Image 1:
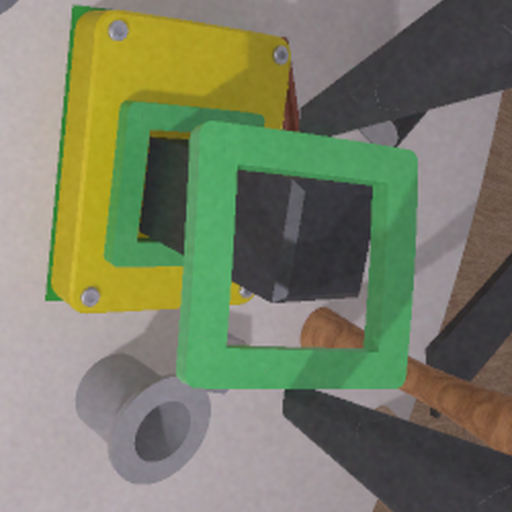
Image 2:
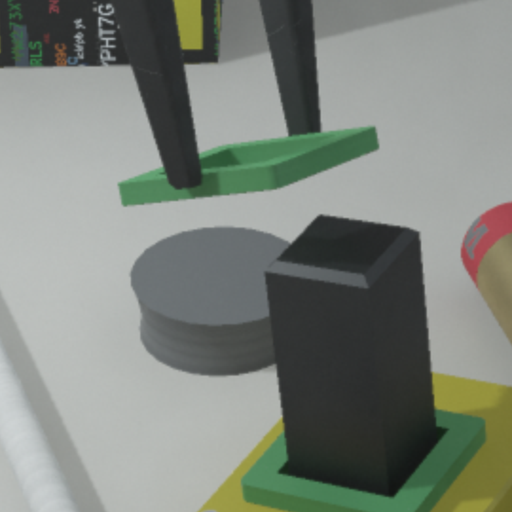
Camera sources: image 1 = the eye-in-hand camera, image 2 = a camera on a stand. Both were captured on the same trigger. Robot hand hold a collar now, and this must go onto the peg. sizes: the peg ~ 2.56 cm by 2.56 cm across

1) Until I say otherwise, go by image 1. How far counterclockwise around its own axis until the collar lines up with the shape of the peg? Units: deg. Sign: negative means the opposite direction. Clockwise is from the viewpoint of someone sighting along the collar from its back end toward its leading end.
3
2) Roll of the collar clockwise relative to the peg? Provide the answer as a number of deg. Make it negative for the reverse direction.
3
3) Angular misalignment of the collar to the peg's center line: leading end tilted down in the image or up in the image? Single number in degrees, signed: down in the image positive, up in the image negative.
11
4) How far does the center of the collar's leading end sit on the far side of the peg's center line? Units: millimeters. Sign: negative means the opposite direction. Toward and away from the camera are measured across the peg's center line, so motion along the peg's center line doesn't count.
-20.8
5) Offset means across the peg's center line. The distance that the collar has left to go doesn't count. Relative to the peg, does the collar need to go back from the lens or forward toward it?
Back from the lens, 20.8 mm.
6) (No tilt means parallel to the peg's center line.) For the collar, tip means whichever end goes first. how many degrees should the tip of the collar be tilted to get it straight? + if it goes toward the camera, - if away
+18°
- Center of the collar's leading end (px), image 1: [298, 261]
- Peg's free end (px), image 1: [334, 244]
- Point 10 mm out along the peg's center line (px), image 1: [367, 258]
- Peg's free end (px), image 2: [341, 243]
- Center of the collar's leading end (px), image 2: [250, 177]
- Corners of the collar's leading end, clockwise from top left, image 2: [118, 207], [226, 167], [383, 148], [278, 189]
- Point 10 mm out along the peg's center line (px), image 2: [337, 204]
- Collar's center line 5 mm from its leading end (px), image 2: [246, 156]
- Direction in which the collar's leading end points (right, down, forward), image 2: [0.22, 0.96, 0.18]
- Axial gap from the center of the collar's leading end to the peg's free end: 13.3 mm
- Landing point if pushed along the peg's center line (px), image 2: [257, 228]
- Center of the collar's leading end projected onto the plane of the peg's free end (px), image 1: [254, 241]
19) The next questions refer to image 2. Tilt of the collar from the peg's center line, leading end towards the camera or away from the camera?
Towards
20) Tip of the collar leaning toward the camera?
Yes
